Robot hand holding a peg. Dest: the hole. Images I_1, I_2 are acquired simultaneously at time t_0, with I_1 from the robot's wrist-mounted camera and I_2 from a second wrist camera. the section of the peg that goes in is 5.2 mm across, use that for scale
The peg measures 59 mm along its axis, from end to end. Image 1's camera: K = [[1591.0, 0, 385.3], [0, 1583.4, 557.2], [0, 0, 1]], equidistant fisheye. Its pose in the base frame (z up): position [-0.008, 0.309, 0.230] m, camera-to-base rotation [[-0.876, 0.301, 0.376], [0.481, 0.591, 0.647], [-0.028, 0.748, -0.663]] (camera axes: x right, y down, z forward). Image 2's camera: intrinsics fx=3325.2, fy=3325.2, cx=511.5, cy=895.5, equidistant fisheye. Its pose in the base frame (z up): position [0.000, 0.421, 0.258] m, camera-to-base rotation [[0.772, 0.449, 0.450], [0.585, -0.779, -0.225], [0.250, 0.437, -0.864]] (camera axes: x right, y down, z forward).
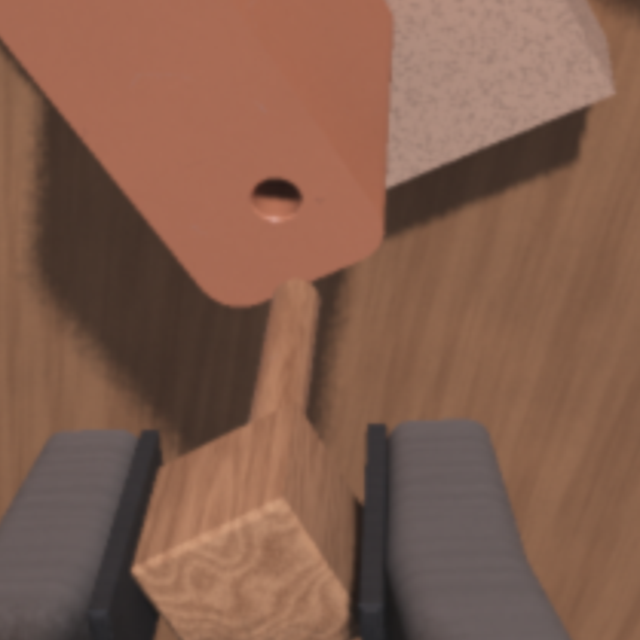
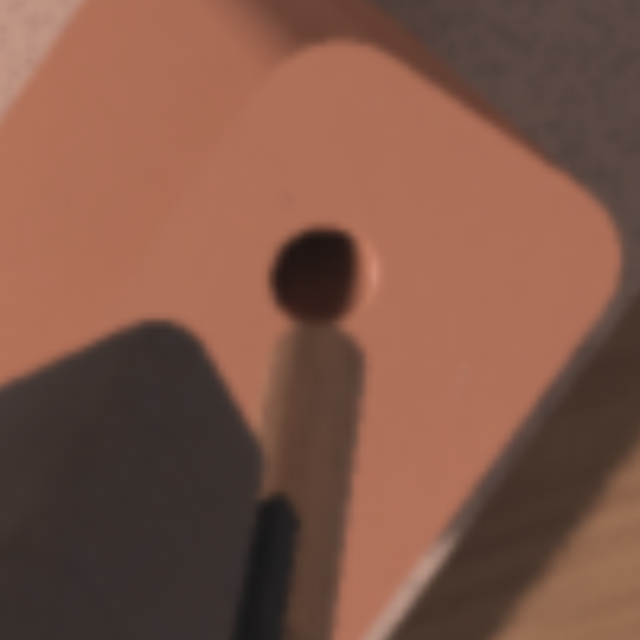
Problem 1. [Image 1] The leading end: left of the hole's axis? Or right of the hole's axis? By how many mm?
4 mm right

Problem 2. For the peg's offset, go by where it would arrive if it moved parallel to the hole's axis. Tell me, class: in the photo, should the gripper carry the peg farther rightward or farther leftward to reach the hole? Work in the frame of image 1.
It should carry it farther leftward.

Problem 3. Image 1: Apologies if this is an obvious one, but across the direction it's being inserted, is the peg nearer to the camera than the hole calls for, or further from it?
nearer

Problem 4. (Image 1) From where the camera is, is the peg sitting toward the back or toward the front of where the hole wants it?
front

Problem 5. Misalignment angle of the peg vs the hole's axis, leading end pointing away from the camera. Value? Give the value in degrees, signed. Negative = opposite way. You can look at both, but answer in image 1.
16

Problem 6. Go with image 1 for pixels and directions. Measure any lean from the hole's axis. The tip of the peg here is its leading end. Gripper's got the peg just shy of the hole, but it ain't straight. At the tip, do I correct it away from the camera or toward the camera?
Toward

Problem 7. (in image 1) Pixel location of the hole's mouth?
(276, 199)

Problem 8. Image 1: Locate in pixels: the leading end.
(295, 301)

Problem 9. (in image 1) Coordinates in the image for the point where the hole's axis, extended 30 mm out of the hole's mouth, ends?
(254, 360)

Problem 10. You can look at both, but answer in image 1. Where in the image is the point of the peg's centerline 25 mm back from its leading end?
(279, 404)

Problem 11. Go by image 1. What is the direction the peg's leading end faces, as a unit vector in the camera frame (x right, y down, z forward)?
[0.01, -0.54, 0.84]

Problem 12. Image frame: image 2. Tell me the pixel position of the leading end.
(316, 367)

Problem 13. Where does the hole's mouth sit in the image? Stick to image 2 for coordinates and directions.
(323, 276)

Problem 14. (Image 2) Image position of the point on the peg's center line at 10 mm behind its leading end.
(304, 447)

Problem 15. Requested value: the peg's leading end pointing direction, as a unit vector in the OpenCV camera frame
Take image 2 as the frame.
[0.01, -0.54, 0.84]

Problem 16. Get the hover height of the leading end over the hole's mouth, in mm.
24

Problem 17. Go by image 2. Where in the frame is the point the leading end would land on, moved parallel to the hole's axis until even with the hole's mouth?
(235, 246)

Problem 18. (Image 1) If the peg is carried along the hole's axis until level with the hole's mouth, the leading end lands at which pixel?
(310, 174)
